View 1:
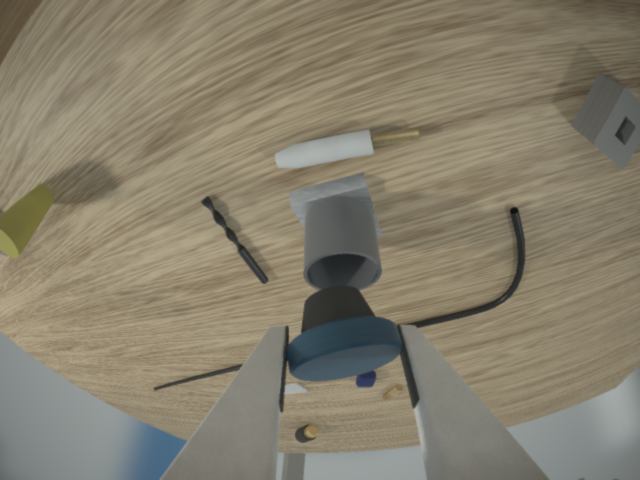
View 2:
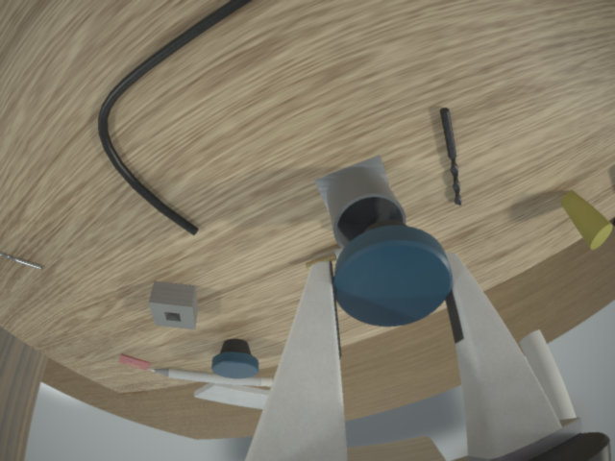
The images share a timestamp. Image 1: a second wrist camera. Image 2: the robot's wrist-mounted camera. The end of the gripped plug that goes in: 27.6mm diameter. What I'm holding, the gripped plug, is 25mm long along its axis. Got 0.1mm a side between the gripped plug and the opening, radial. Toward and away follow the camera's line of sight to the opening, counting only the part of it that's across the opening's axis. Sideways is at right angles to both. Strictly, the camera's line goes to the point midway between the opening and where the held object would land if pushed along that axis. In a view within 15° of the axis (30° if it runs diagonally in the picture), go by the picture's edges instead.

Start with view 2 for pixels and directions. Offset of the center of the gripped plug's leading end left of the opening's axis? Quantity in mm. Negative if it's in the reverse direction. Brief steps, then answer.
Leading end at (387, 243), opening at (370, 227)
Gap along the axis ≈ 11.4 mm
Pushed straight in, it lands at (380, 226)
Its miss has a component of 9.3 px right
Scale that way ≈ 2.43 px/mm
Offset = 9.3 / 2.43 = 3.8 mm
Final answer: -3.8
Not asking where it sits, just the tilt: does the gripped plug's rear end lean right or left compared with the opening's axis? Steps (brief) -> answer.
Leading end at (387, 243)
20 mm back along its center line: (392, 280)
If it were straight, that would be at (402, 279)
The difference has a component of 9.7 px left
At about 3.03 px/mm, that's 9.7 / 3.03 = 3.2 mm
Its rear end leans asin(3.2 / 20) = 9° that way, so its leading end points right
Final answer: Left
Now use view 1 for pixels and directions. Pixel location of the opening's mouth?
(342, 274)
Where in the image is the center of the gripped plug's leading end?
(332, 300)
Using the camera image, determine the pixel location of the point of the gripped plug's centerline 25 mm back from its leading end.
(347, 365)
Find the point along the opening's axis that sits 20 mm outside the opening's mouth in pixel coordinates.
(345, 322)
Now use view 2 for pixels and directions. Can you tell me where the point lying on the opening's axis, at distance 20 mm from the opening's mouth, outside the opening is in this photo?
(382, 258)
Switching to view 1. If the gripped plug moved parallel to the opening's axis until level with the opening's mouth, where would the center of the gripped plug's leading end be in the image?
(331, 274)
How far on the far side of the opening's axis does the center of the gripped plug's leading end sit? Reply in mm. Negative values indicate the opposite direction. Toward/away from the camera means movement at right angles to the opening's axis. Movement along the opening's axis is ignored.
-0.5
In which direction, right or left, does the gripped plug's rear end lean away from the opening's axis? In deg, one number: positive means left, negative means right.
-10
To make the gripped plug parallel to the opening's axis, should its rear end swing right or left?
Left
